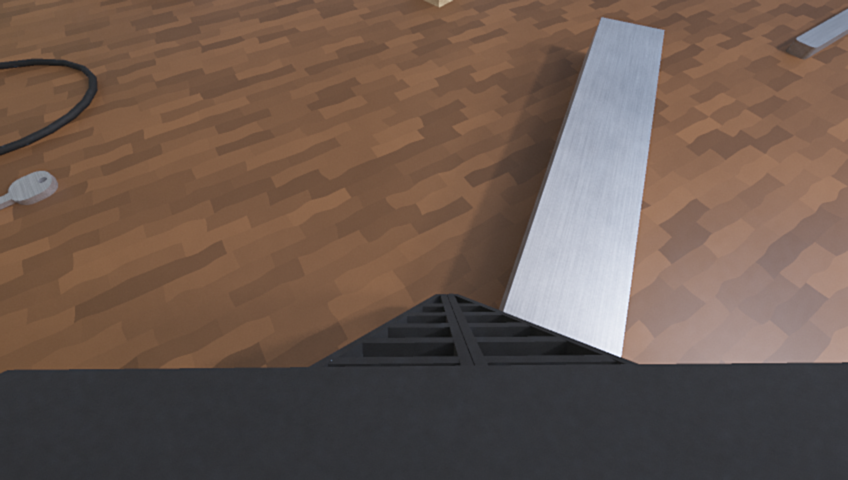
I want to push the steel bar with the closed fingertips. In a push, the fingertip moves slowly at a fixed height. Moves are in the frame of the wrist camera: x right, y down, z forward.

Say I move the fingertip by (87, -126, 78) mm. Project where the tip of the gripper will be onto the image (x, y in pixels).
(579, 74)

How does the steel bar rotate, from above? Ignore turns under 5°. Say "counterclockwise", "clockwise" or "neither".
neither

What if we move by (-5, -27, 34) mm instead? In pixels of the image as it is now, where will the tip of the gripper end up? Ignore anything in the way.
(430, 232)

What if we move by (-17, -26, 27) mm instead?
(405, 234)
